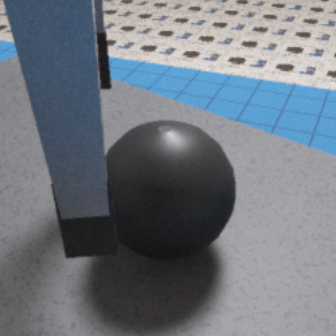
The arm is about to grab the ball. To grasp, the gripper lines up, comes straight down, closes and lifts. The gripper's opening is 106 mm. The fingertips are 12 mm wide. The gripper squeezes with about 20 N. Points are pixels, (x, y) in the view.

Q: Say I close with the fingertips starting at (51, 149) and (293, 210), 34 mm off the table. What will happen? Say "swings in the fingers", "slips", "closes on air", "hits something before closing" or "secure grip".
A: secure grip
